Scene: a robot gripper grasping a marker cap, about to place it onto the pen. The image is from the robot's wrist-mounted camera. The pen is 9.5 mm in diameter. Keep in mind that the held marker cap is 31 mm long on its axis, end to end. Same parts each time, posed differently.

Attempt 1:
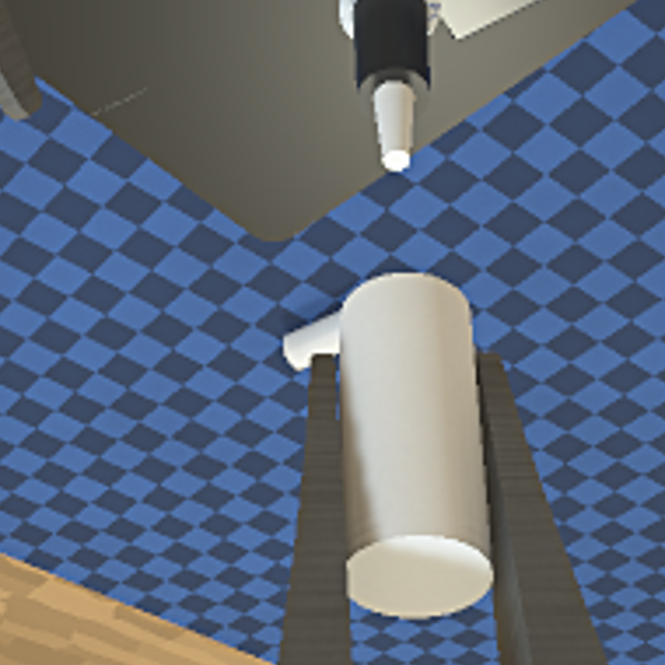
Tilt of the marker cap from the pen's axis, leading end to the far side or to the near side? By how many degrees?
Near side, 0.3°

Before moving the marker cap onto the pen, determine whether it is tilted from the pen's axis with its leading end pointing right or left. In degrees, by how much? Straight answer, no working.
0.0°

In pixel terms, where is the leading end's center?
(405, 315)

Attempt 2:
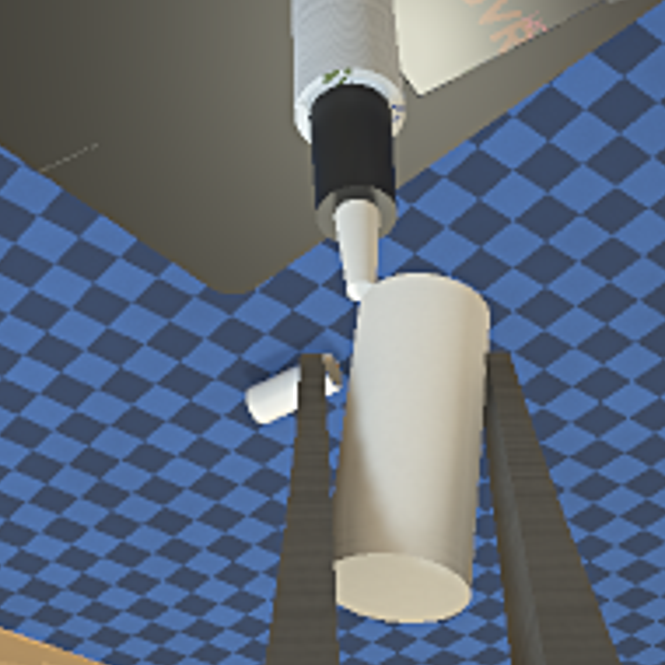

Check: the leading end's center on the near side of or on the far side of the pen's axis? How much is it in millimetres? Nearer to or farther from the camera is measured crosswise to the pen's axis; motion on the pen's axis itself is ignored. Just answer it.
Far side, 1.2 mm

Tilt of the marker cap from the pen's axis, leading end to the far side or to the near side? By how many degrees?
Near side, 5.2°

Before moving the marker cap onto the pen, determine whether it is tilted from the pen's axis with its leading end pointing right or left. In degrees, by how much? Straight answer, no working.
Right, 9.4°

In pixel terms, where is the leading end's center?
(424, 312)

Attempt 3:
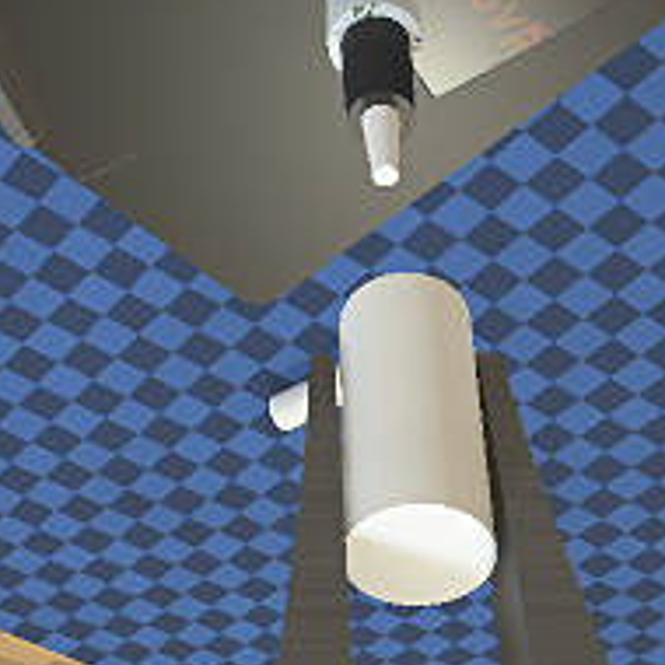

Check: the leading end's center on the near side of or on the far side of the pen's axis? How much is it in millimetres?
Near side, 4.8 mm

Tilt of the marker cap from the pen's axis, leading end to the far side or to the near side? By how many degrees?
Far side, 3.5°

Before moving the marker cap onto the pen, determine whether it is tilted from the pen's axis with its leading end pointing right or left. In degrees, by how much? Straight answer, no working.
Right, 1.0°

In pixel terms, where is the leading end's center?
(405, 321)

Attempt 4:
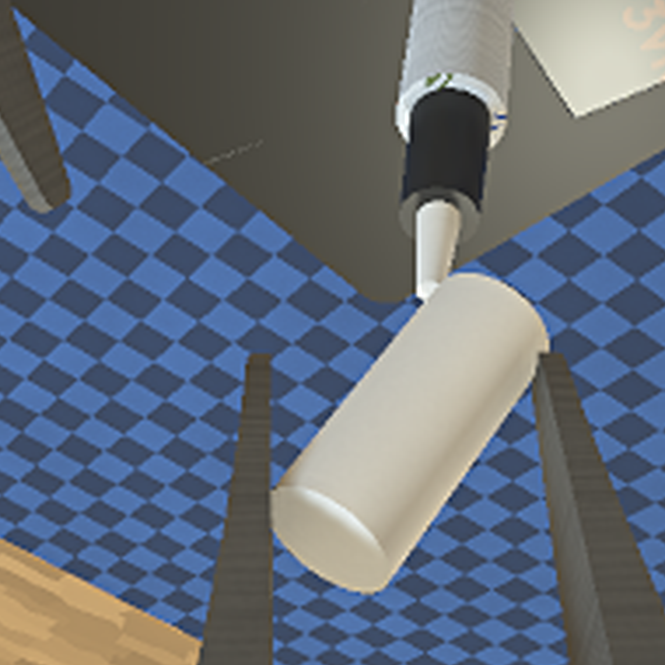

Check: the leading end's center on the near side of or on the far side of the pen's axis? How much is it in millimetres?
Far side, 0.5 mm

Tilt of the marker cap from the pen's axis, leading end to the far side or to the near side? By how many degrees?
Near side, 1.3°

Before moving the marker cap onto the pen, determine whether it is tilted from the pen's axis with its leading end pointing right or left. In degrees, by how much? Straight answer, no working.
Right, 25.0°

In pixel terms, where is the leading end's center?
(491, 323)

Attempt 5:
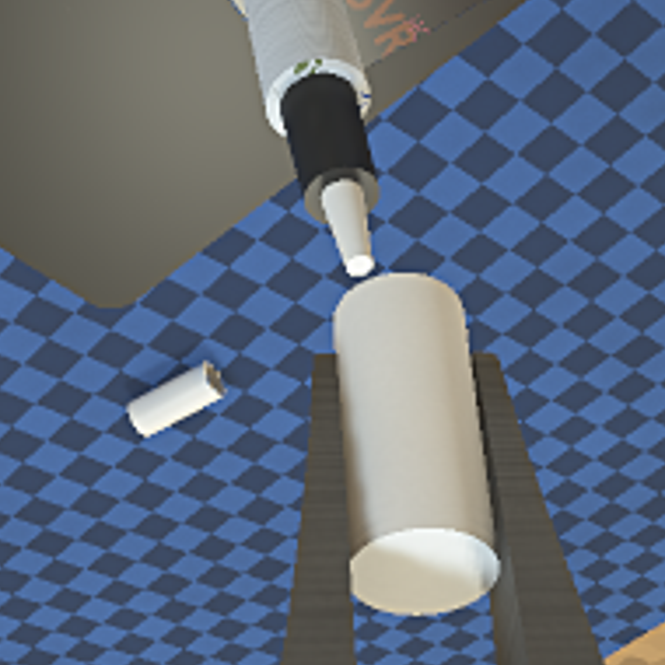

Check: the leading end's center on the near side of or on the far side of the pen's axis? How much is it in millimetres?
Near side, 1.4 mm

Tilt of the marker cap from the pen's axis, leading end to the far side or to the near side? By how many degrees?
Far side, 2.1°

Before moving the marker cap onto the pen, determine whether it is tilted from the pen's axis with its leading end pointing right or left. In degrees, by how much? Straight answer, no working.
Right, 7.1°

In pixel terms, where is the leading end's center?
(398, 317)

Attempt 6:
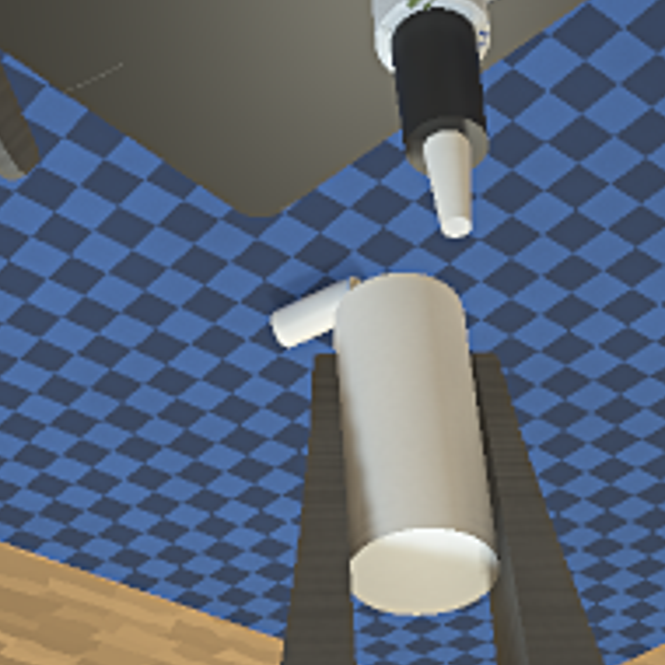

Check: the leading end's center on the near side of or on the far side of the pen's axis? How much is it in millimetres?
Far side, 8.3 mm

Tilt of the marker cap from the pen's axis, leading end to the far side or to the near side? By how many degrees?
Far side, 4.5°

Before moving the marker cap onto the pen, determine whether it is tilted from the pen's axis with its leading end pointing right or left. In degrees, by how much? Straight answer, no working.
Left, 0.6°

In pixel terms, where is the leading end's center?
(398, 317)
